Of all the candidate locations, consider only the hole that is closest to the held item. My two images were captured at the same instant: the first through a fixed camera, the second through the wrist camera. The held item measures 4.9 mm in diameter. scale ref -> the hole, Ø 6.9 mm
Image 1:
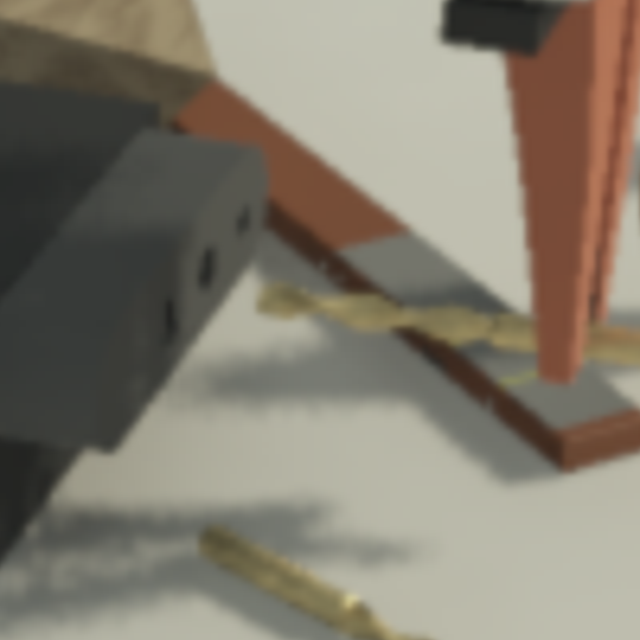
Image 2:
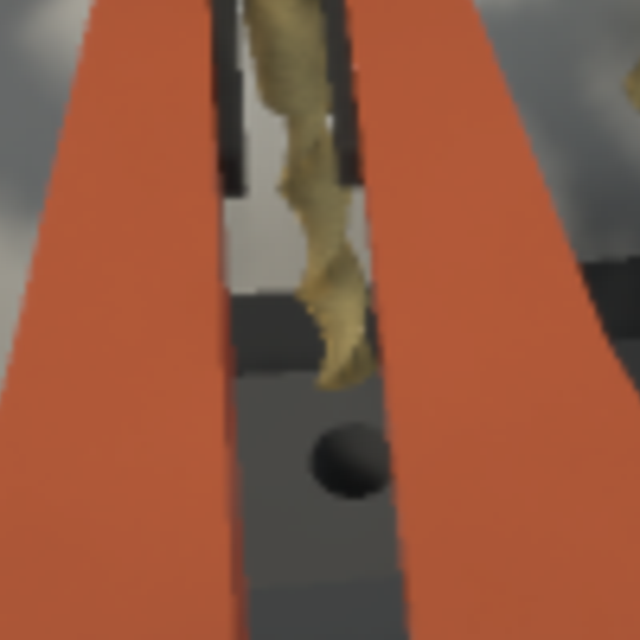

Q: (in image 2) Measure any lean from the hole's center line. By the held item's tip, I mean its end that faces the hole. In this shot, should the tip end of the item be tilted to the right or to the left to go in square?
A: It should be tilted to the left.

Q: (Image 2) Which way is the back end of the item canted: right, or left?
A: It's canted left.

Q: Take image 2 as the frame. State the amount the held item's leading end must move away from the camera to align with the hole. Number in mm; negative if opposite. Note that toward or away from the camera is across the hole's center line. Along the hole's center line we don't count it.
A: -3.1

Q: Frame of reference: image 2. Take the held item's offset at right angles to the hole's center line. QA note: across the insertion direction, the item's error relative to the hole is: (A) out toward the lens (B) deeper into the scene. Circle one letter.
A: B
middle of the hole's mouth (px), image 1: (207, 270)
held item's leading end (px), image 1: (259, 298)
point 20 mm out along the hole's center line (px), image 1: (345, 291)
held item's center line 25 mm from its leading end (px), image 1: (435, 321)
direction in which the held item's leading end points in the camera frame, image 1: [-0.98, -0.11, 0.19]
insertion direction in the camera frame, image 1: [-0.96, -0.13, 0.24]
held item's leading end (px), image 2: (346, 375)
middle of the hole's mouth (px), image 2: (354, 460)
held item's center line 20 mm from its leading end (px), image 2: (318, 217)
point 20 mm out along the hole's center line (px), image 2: (343, 316)
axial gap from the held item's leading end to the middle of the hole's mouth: 7.6 mm
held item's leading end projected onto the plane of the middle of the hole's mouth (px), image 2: (350, 427)
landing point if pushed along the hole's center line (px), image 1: (207, 290)

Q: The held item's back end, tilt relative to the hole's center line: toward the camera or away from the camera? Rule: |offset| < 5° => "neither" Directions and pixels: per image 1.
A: neither

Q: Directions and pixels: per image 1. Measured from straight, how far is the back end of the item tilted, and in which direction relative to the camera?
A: 2.6°, away from the camera
